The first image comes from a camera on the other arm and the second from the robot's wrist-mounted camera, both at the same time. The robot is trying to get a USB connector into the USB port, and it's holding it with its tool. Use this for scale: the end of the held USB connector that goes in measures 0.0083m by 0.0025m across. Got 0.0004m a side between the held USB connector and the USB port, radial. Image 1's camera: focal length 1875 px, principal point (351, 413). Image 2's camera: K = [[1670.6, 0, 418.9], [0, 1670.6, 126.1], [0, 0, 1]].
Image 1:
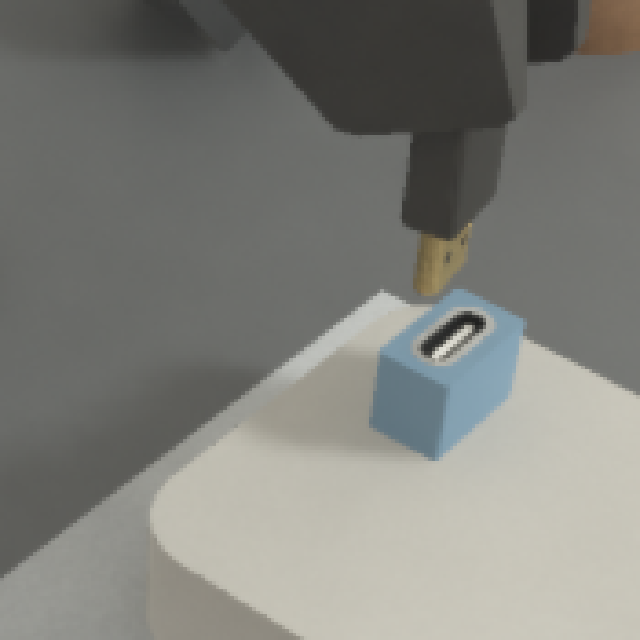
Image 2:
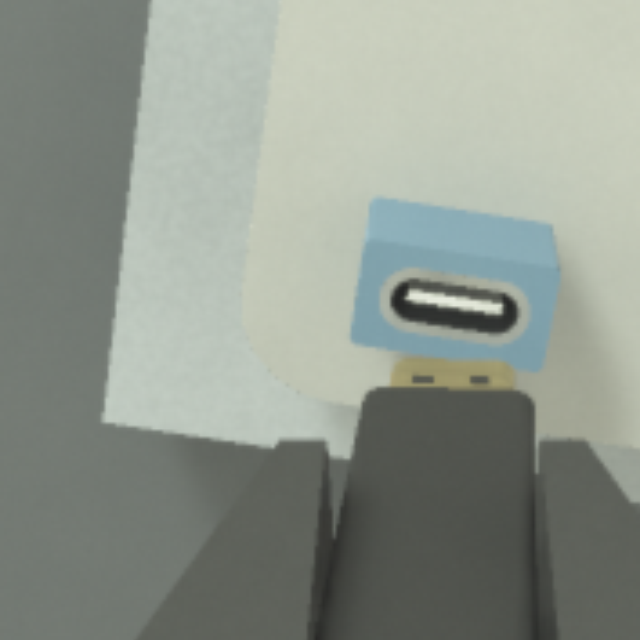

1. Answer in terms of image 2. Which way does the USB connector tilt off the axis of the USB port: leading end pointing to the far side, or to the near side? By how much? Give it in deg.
2 deg to the near side
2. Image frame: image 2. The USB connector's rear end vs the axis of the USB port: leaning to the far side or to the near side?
far side
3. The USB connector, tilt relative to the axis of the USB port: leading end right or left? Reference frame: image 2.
right
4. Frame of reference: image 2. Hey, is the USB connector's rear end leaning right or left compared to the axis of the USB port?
left
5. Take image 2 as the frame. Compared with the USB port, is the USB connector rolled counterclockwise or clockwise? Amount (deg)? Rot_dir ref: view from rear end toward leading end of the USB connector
9 deg counterclockwise
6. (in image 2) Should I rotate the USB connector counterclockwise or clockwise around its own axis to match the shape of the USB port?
clockwise
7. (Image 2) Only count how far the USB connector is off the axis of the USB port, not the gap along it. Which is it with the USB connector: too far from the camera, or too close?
Too far from the camera, 2.4 mm.
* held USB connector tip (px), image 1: (439, 275)
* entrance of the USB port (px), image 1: (453, 335)
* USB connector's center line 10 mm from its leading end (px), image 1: (452, 181)
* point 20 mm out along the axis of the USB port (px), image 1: (483, 155)
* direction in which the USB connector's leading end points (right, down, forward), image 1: [-0.09, 0.79, 0.60]
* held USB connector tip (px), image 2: (453, 374)
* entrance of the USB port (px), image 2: (454, 306)
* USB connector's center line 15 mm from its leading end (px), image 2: (442, 490)
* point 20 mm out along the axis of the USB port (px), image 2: (455, 438)
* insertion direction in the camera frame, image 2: [0.02, -0.28, 0.96]
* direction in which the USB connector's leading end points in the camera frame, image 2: [0.06, -0.31, 0.95]
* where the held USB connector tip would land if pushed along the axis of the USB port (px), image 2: (453, 338)
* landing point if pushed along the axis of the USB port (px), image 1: (431, 326)
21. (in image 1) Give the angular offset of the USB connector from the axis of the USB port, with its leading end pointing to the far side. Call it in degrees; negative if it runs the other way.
-3
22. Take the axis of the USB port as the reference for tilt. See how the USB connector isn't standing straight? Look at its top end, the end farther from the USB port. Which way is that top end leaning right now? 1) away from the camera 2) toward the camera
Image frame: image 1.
1
